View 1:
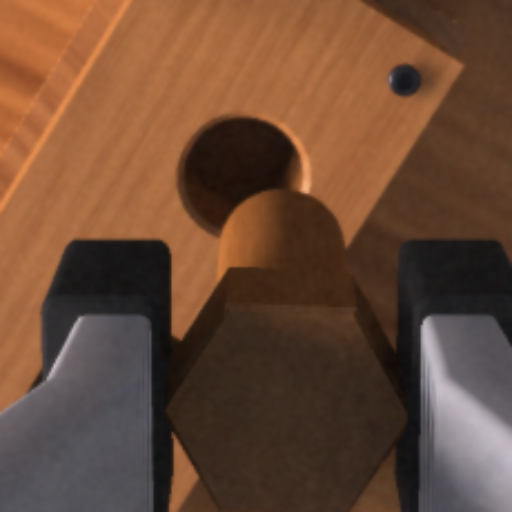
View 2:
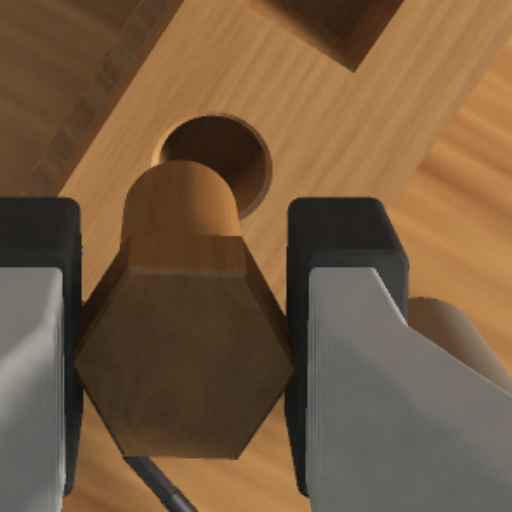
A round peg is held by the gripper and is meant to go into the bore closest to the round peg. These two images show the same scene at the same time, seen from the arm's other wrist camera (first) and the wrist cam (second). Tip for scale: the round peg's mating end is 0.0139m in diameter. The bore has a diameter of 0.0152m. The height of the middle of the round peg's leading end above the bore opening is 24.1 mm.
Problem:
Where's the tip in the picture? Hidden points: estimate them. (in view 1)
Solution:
(282, 249)
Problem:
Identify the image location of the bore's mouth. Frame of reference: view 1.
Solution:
(243, 177)
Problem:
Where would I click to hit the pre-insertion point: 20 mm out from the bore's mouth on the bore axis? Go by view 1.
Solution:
(250, 218)
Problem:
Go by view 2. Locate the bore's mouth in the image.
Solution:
(211, 169)
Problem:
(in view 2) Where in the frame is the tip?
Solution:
(180, 214)
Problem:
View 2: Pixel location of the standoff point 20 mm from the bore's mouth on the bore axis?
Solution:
(208, 221)
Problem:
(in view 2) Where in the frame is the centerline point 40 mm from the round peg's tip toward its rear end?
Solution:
(183, 351)
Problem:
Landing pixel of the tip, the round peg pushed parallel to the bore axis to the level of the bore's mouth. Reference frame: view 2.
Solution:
(187, 152)
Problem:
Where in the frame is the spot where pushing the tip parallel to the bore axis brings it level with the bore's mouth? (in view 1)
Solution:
(270, 195)
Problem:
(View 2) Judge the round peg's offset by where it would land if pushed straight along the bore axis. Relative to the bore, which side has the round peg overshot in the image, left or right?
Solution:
Left
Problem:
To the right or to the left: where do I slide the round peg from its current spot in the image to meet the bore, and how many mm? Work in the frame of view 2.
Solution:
To the right, 3.6 mm
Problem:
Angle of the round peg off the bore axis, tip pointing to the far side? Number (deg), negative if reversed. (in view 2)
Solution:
2
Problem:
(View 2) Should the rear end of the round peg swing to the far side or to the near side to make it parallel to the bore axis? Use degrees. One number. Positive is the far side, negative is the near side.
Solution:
2
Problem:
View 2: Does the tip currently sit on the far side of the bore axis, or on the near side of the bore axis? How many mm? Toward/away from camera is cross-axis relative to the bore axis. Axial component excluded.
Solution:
near side, 2.1 mm
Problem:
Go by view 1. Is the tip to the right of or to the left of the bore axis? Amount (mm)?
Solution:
right, 3.4 mm
